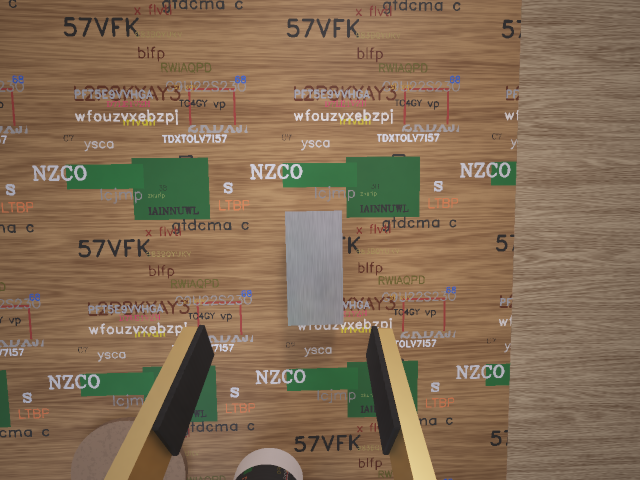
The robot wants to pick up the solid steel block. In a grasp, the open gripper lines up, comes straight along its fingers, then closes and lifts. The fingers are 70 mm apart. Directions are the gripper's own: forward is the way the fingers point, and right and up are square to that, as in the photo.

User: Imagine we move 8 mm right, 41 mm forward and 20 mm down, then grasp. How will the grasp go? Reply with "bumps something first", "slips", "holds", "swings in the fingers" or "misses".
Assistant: misses

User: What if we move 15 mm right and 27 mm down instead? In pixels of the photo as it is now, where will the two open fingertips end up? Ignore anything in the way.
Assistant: [252, 374] and [391, 374]

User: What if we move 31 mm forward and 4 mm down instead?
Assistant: [231, 294] and [358, 295]

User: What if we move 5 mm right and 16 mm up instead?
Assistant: [214, 315] and [385, 316]

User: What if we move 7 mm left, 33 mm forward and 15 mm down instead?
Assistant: [223, 306] and [343, 307]
